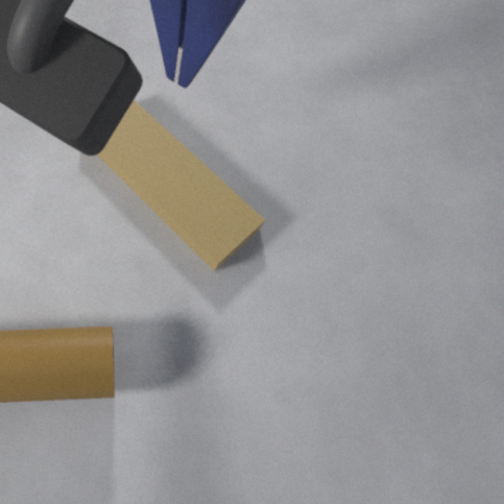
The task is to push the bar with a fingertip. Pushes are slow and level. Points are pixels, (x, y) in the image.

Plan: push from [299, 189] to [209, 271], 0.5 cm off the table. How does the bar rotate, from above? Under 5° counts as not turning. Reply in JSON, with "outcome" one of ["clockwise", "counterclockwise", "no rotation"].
{"outcome": "clockwise"}
